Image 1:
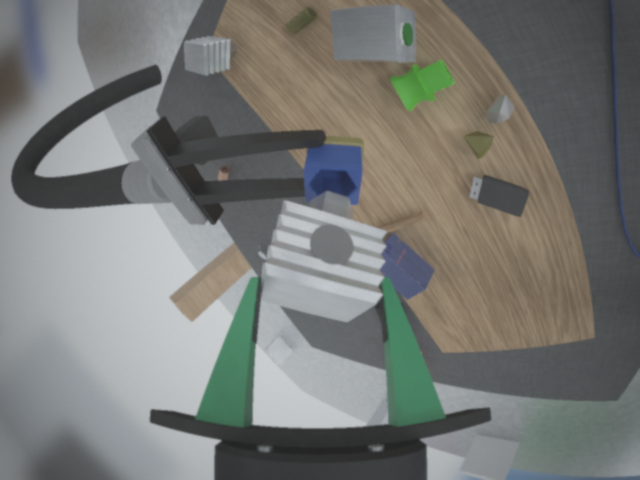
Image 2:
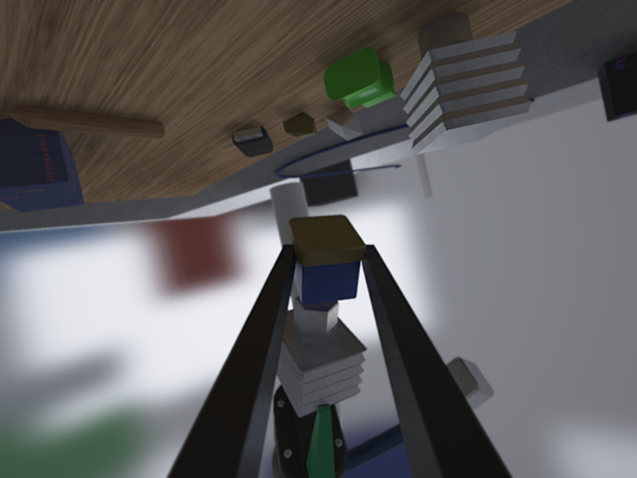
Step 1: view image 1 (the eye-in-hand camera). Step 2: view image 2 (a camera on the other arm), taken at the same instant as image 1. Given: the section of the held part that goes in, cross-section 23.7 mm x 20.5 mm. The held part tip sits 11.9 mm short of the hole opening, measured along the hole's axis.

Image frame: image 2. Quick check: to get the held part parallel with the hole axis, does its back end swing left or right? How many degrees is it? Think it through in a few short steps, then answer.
Leading end at (317, 299)
50 mm back along its center line: (311, 372)
If it were straight, that would be at (314, 365)
The difference has a component of 2.2 px left
At about 1.69 px/mm, that's 2.2 / 1.69 = 1.3 mm
Its back end leans asin(1.3 / 50) = 1° that way, so its leading end points right
So: Right, 1°

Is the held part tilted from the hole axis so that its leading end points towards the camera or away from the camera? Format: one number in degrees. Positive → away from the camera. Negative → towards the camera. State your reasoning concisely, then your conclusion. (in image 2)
Leading end at (317, 299)
50 mm back along its center line: (311, 372)
If it were straight, that would be at (314, 365)
The difference has a component of 7.1 px towards the camera
At about 1.4 px/mm, that's 7.1 / 1.4 = 5.1 mm
Its back end leans asin(5.1 / 50) = 6° that way, so its leading end points away from the camera
So: 6

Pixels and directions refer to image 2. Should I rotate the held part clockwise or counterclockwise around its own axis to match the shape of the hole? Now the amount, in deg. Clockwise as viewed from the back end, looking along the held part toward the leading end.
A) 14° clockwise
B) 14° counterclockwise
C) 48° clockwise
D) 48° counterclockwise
B
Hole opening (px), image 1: (332, 186)
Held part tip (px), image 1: (332, 205)
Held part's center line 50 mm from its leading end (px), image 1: (314, 294)
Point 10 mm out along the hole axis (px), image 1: (331, 199)
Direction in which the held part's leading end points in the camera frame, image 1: [0.18, -0.83, 0.52]
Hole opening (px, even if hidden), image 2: (322, 282)
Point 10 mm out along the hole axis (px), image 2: (321, 297)
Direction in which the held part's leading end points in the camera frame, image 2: [0.07, -0.91, -0.40]
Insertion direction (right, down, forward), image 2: [0.04, -0.87, -0.49]
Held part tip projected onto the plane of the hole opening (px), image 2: (317, 281)
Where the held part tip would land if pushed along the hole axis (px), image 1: (333, 189)
